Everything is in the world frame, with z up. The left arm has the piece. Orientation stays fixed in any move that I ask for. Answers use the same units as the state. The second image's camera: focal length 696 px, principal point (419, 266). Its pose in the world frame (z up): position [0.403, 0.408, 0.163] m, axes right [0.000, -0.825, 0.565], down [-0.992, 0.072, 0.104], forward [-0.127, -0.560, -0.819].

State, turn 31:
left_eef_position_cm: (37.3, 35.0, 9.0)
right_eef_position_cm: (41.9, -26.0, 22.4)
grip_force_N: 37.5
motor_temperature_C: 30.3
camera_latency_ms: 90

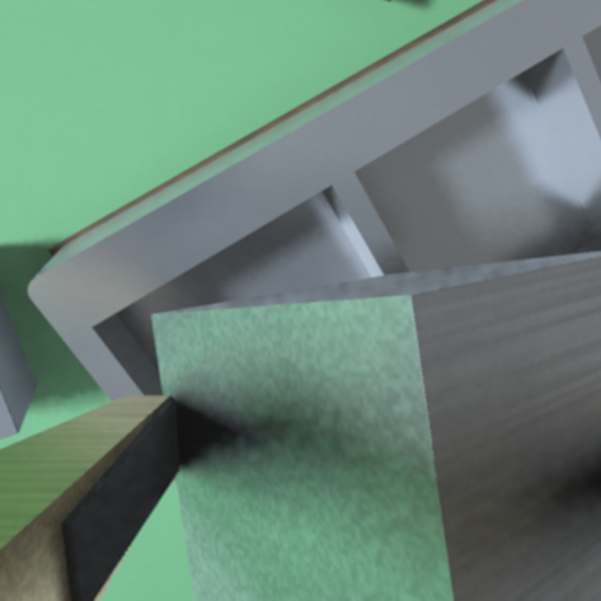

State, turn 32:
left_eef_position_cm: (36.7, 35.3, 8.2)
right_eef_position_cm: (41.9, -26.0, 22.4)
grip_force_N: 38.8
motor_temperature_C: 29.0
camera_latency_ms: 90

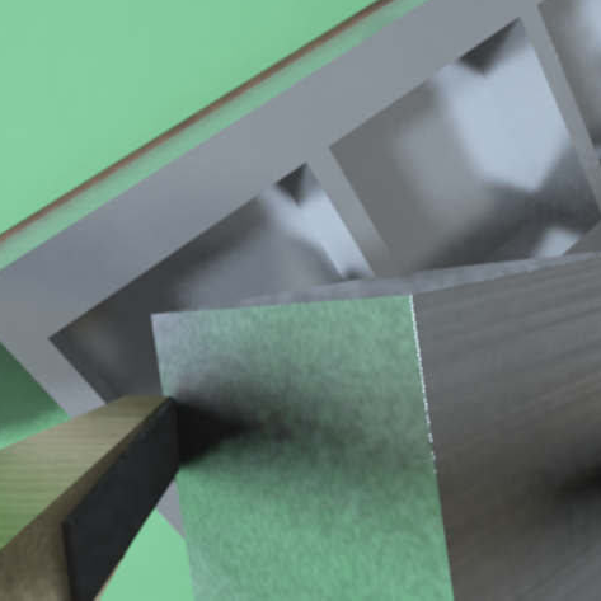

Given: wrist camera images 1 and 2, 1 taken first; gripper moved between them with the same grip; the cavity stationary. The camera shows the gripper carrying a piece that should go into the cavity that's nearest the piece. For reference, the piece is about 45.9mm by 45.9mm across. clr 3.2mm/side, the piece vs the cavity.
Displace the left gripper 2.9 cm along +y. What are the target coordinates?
(36.7, 38.2, 8.2)
